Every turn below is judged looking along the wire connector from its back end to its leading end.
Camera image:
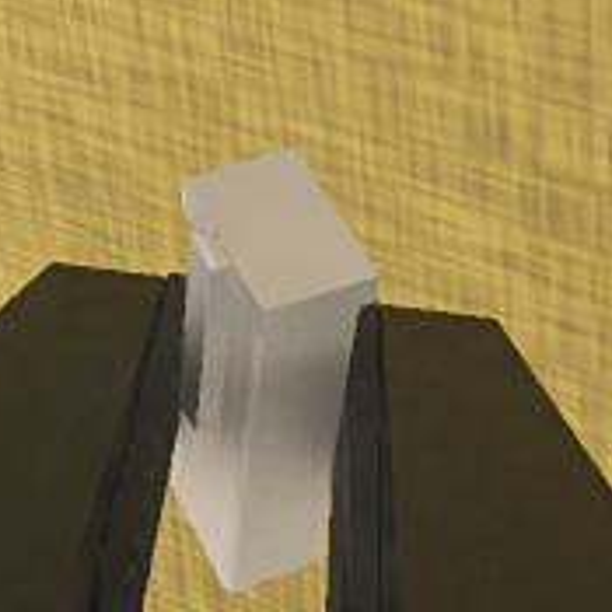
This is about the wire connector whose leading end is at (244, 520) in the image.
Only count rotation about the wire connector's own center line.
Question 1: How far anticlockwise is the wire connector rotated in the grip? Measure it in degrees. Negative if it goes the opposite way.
31
